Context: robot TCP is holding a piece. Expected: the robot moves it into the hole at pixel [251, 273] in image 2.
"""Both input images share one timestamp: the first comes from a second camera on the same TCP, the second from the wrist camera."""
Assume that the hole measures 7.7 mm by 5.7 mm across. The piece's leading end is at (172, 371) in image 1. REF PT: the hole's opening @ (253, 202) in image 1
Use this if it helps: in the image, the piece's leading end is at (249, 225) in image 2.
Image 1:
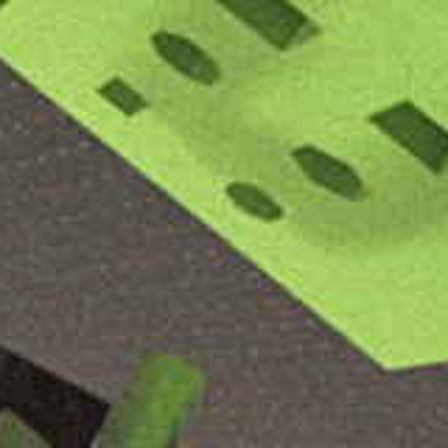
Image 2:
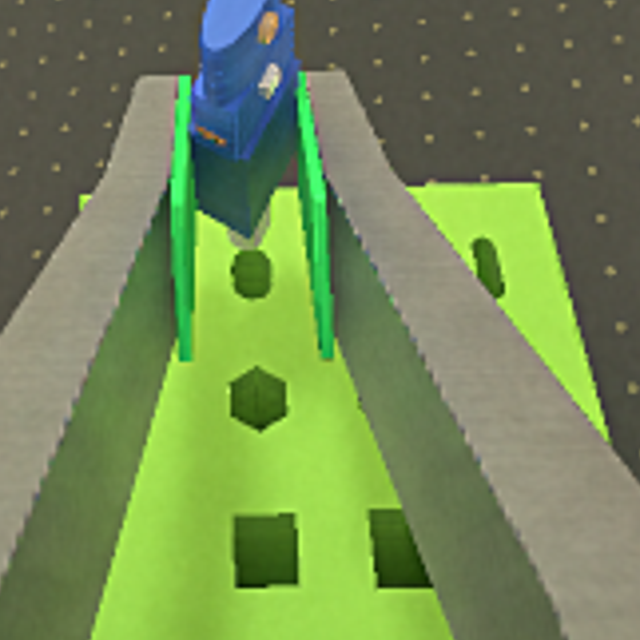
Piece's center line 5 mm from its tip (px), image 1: (149, 416)
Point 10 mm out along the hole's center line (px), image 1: (201, 285)
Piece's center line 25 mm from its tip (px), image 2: (246, 134)
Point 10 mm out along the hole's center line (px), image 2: (249, 225)
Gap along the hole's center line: 21 mm
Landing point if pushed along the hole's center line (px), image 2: (254, 327)
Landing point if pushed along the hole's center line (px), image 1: (286, 189)
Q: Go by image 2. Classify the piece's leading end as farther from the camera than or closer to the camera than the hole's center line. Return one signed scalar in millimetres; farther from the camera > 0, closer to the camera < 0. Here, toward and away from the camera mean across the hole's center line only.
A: -8
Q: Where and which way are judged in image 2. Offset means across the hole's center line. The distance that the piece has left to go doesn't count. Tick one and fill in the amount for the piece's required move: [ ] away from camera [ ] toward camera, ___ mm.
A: Away from camera, 8 mm
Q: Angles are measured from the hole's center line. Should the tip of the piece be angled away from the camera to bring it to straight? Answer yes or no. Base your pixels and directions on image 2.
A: no
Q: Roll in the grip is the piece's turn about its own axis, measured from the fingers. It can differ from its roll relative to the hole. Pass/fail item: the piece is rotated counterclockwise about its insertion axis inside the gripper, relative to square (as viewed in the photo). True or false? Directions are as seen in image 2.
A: False
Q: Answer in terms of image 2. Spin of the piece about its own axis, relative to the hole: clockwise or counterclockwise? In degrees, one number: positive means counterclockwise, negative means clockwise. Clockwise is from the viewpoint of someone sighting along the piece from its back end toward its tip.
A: -30.2
